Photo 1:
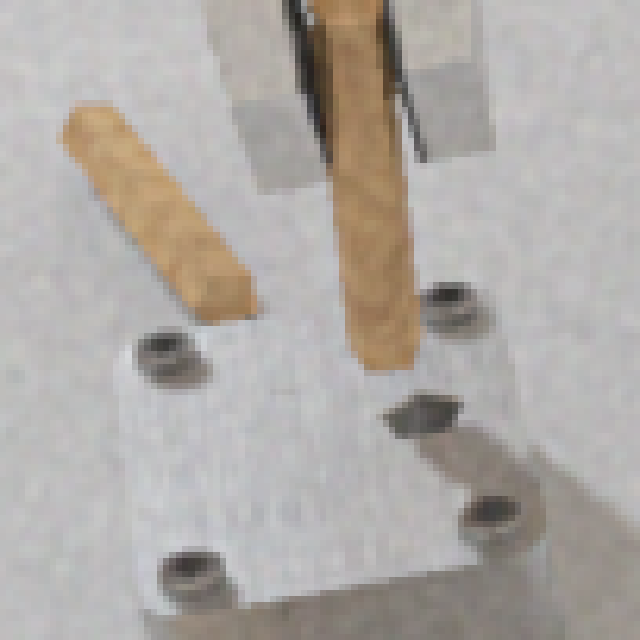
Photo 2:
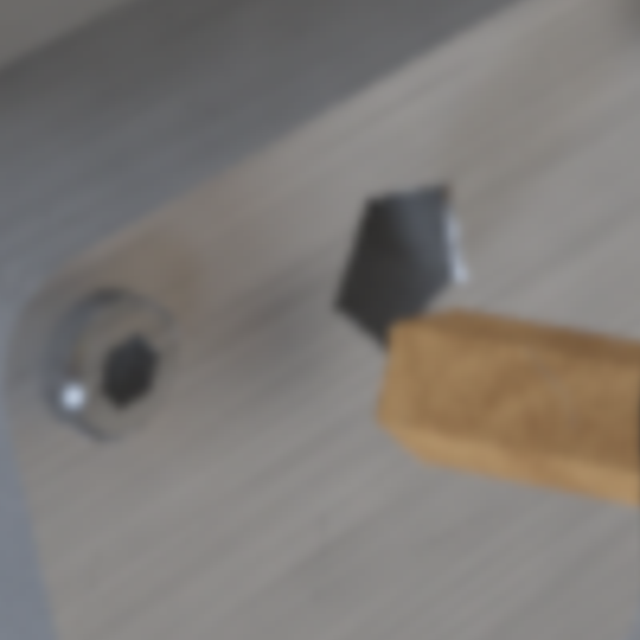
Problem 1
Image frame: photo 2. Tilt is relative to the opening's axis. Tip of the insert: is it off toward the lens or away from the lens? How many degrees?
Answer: Toward the lens, 5°
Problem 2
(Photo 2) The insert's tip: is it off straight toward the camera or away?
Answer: Toward, by 5°.
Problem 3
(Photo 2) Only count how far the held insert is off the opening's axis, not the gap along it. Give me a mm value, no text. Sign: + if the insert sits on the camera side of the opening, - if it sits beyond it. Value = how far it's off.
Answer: 1.9
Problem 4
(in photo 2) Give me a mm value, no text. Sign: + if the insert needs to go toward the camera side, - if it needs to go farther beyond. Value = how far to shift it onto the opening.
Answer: -1.9
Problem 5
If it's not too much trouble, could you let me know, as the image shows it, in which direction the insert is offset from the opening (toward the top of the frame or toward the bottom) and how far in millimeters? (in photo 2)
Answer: Toward the bottom of the frame, 5.0 mm
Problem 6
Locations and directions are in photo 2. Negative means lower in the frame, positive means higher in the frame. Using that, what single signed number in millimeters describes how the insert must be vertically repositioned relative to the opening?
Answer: +5.0 mm
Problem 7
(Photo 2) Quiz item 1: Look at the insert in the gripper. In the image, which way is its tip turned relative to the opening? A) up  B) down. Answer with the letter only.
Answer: B
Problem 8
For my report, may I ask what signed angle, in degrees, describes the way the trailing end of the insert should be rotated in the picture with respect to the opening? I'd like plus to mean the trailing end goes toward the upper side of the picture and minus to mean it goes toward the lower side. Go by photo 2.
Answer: -8°
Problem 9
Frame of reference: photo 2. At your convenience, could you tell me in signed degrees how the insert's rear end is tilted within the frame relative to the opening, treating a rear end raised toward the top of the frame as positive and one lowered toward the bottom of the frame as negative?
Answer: +8°
